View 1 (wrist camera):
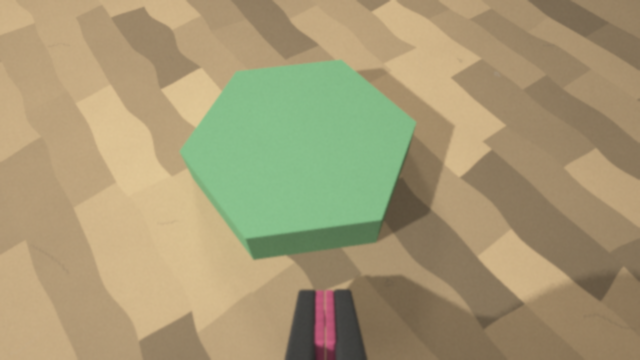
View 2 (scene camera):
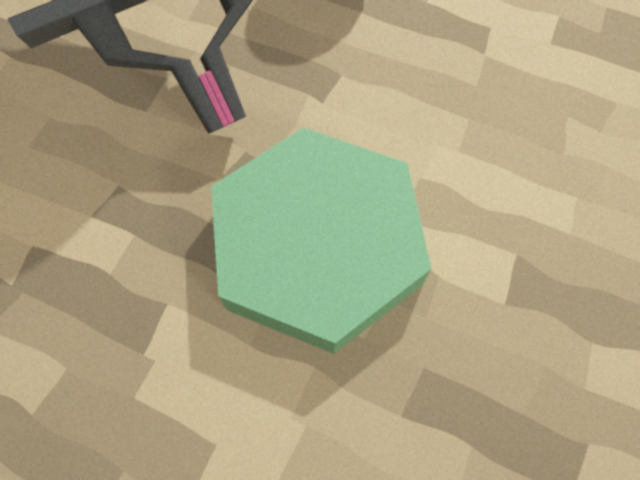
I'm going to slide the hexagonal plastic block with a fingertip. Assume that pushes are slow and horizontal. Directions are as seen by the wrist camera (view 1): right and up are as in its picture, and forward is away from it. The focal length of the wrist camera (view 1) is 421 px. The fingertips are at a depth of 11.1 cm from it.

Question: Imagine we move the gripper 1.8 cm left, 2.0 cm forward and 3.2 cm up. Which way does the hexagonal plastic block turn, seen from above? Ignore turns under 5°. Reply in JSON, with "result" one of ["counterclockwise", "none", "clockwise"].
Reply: {"result": "clockwise"}

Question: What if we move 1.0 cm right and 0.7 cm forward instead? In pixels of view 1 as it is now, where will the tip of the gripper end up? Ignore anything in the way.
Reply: (360, 301)

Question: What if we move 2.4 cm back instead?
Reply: (326, 345)
